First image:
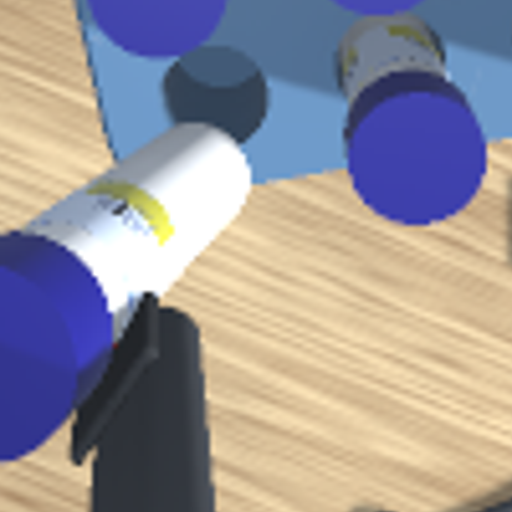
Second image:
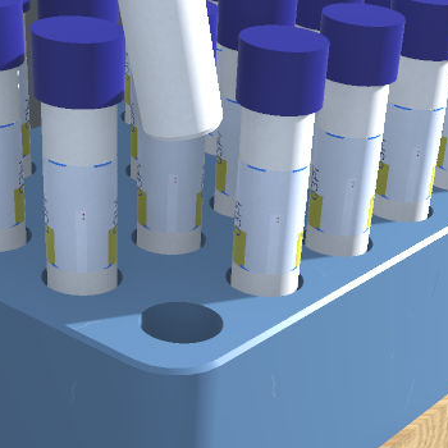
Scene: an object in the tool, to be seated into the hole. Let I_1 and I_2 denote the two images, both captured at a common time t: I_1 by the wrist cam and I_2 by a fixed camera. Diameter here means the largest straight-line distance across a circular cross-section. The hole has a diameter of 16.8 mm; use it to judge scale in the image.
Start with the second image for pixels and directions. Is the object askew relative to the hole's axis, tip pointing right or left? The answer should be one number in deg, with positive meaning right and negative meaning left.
12

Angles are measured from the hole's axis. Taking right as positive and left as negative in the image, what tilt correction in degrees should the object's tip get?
-12°

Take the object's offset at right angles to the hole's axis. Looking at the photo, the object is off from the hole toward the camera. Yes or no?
Yes

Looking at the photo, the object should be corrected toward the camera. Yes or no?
No

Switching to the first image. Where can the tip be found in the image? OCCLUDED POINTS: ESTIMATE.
(196, 175)

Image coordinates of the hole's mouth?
(214, 98)

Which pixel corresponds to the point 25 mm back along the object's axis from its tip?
(154, 211)

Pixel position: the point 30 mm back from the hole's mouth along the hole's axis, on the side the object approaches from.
(207, 153)

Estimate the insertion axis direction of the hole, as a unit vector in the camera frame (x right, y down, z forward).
[0.06, -0.28, 0.96]

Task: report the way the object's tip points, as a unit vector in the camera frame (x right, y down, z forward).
[0.22, -0.16, 0.96]

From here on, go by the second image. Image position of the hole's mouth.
(181, 322)

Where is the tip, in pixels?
(183, 127)

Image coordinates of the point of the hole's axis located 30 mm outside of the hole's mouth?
(186, 177)

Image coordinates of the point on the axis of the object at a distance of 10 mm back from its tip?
(174, 70)

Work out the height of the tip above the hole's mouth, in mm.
40

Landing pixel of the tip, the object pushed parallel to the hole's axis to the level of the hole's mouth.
(177, 323)

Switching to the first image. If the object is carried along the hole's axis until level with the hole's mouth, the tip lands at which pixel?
(206, 99)
